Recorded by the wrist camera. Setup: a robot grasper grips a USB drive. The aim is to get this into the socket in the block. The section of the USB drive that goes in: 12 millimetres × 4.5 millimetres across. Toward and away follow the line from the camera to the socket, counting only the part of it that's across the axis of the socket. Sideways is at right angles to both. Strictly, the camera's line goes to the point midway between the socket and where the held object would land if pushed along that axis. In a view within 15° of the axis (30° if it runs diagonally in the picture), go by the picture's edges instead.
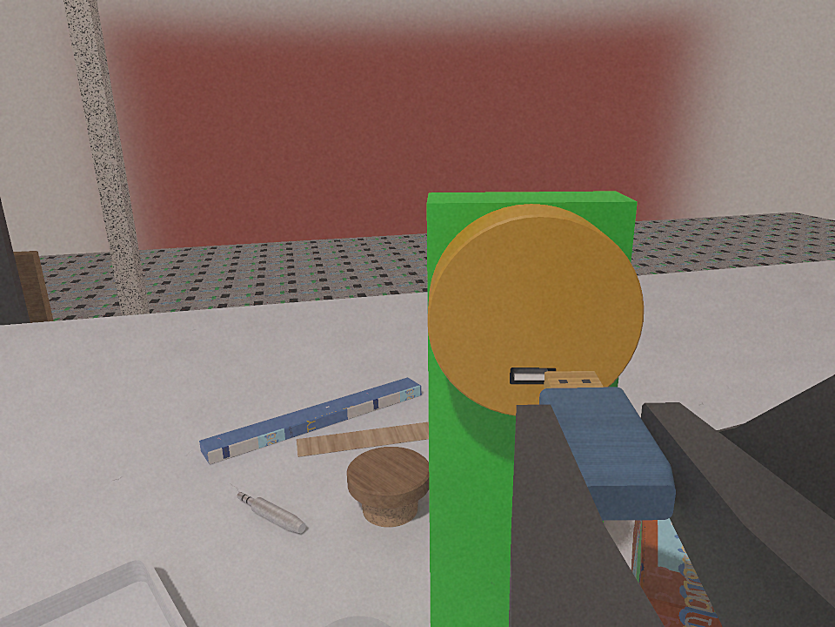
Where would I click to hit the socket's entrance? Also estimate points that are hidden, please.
[532, 376]
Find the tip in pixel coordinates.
[569, 379]
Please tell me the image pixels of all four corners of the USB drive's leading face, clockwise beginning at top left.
[544, 371], [594, 370], [593, 387], [543, 387]
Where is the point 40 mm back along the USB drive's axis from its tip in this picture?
[616, 479]
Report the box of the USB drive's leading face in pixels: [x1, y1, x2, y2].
[543, 370, 594, 387]
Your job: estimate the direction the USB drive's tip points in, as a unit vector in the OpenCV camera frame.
[0.03, -0.35, 0.94]
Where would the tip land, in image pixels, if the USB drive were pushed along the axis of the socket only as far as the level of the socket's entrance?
[556, 351]
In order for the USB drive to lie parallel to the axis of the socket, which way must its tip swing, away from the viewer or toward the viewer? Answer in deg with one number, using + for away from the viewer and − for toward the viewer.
1
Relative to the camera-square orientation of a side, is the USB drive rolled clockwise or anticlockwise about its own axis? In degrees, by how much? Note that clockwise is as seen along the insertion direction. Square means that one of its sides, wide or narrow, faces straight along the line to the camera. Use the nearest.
Clockwise, 25 deg
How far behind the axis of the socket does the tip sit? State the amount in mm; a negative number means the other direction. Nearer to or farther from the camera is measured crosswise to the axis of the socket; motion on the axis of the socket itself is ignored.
-4.5
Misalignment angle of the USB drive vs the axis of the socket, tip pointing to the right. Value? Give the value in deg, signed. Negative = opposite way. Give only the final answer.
0
